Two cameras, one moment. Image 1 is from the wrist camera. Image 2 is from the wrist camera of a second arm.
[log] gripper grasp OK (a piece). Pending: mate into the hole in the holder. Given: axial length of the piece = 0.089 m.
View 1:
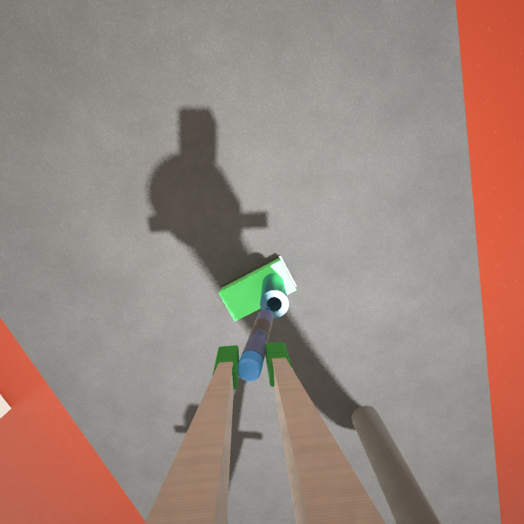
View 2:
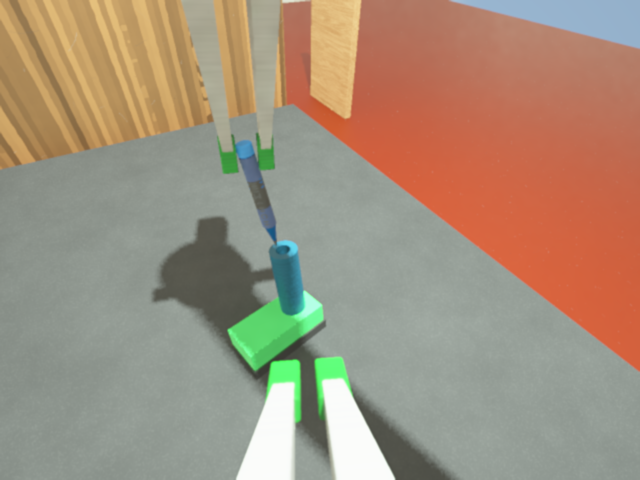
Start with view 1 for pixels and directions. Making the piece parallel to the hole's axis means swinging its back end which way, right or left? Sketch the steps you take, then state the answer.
Leading end at (268, 307)
50 mm back along its center line: (260, 333)
If it were straight, that would be at (268, 334)
The difference has a component of 8.2 px left
At about 1.63 px/mm, that's 8.2 / 1.63 = 5.0 mm
Its back end leans asin(5.0 / 50) = 6° that way, so its leading end points right
=> Right
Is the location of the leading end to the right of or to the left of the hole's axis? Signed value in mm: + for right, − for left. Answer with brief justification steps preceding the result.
Leading end at (268, 307), hole at (274, 304)
Gap along the axis ≈ 6.5 mm
Pushed straight in, it lands at (268, 304)
Its miss has a component of 5.6 px left
Scale that way ≈ 1.19 px/mm
Offset = 5.6 / 1.19 = 4.7 mm
=> -4.7
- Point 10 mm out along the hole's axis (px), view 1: (274, 308)
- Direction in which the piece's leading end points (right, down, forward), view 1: [0.14, -0.14, 0.98]
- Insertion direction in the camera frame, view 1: [0.03, -0.14, 0.99]
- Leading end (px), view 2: (276, 244)
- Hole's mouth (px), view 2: (283, 249)
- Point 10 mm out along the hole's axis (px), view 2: (281, 240)
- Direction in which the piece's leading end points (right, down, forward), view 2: [0.17, 0.76, 0.62]
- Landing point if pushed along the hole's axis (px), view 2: (277, 250)
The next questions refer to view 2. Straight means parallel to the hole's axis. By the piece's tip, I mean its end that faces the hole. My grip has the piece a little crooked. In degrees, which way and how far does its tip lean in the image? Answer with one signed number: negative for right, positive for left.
-6°
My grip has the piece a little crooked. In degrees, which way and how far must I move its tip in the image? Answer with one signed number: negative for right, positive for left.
6°
